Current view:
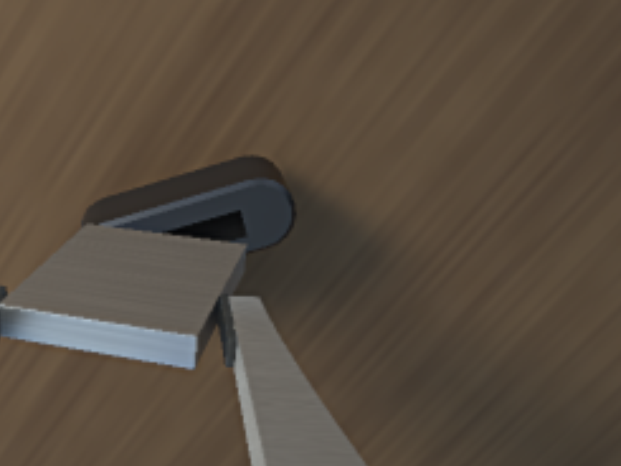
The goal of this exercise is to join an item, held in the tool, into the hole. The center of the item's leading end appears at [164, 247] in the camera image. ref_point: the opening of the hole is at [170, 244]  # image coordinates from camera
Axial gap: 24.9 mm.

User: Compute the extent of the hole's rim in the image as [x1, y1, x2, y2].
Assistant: [95, 209, 247, 277]
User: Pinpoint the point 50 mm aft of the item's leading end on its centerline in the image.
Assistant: [96, 333]
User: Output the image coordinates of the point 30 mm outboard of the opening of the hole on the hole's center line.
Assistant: [174, 292]
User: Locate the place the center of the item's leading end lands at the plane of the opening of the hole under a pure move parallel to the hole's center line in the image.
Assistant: [161, 210]
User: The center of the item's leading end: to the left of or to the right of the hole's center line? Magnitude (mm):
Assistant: left, 2 mm
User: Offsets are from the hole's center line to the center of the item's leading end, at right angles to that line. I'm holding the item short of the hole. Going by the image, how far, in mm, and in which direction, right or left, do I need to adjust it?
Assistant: 2 mm, right
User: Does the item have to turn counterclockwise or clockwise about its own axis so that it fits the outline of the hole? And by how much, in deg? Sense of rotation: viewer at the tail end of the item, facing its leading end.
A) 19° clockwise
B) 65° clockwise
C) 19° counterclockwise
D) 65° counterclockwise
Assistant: C
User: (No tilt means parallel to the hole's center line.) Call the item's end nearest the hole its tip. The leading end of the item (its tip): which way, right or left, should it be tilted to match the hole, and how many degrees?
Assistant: Left, 15°
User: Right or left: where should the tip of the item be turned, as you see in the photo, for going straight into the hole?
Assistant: left
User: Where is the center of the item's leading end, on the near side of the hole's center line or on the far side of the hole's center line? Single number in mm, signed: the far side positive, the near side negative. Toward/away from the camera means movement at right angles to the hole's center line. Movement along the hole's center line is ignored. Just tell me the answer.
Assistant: -9
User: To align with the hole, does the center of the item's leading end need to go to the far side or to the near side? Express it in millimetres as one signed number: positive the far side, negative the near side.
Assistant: 9
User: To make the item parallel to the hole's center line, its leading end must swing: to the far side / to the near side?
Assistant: near side
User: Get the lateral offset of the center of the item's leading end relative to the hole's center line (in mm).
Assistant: 9 mm
